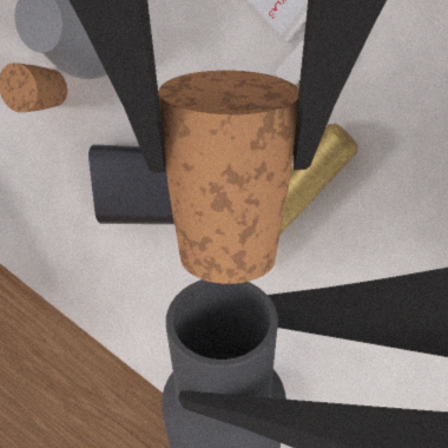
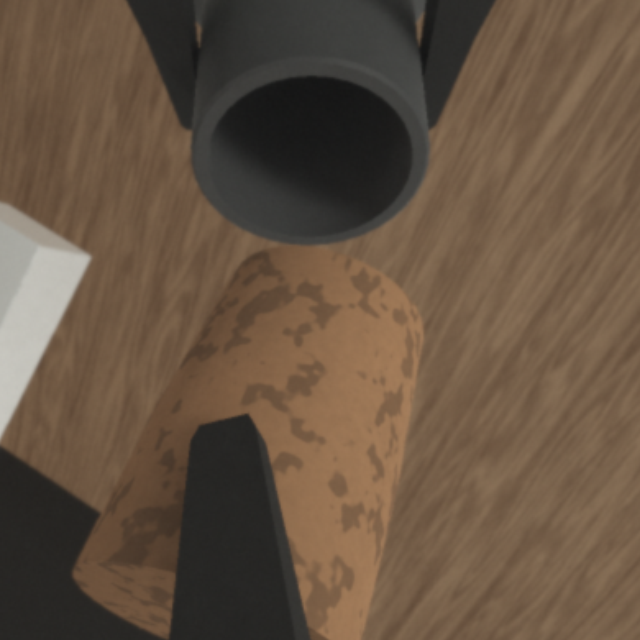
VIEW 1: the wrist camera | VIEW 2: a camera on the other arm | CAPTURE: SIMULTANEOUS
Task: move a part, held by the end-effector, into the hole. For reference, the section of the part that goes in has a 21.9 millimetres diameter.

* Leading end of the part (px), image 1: (227, 257)
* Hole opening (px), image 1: (221, 318)
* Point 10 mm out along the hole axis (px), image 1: (221, 291)
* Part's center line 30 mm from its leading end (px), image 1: (229, 98)
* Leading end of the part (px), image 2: (325, 314)
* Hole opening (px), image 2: (310, 164)
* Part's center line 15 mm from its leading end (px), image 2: (276, 450)
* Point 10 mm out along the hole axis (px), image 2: (310, 232)
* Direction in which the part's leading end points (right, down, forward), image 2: [0.30, -0.85, 0.43]
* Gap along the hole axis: 22.4 mm
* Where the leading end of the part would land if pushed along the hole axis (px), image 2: (322, 150)
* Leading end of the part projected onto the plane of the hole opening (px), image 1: (228, 324)
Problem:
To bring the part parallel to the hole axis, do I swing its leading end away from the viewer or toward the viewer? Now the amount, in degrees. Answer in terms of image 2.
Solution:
Away, 2.7 degrees
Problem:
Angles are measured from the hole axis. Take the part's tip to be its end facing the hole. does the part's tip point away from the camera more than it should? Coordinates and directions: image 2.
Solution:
no
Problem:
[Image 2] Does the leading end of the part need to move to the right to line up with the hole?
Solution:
No
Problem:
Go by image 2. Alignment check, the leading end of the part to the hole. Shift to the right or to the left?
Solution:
Left
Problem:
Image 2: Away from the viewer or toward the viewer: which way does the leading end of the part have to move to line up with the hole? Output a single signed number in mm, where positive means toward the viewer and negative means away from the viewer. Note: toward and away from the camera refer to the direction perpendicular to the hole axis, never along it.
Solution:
-1.9
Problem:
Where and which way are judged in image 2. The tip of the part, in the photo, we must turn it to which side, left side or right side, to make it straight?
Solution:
left
